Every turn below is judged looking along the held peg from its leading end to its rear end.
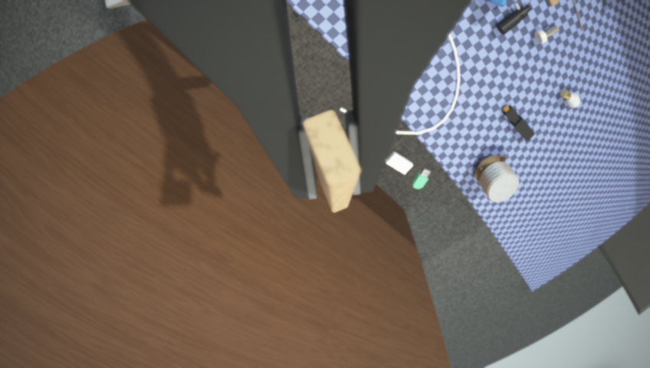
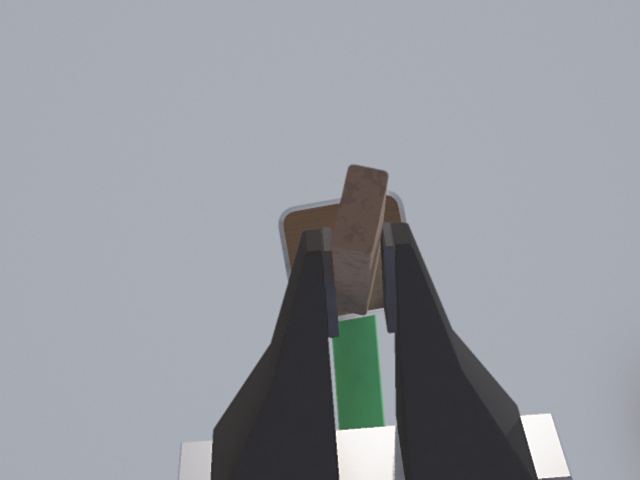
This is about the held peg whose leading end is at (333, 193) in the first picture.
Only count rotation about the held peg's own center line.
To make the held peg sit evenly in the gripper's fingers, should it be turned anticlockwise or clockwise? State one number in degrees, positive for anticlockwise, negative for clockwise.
17
